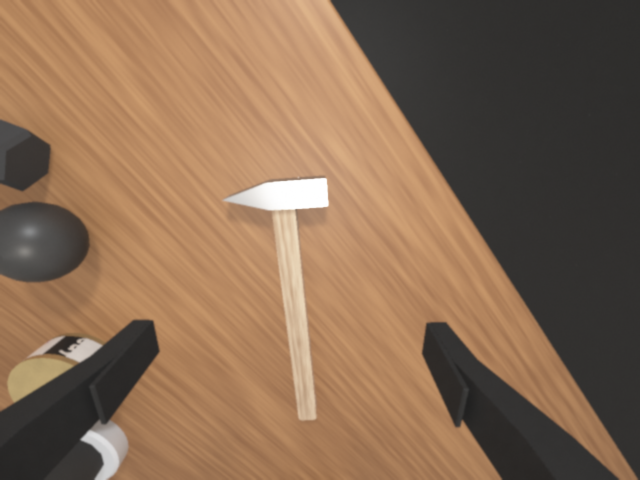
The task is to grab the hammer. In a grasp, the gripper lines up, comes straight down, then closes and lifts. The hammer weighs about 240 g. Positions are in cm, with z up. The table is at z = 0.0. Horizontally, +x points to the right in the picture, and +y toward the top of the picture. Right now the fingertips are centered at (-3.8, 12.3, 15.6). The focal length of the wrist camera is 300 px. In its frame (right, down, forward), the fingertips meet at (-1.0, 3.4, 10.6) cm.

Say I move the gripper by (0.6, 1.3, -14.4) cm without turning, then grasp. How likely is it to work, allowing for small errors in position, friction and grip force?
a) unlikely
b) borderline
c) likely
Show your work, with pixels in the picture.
Open fingertips: (255, 206) and (373, 207)
Their height above the table: 1.2 cm
Way in: a finger hits the hammer at (252, 200).
Answer: a
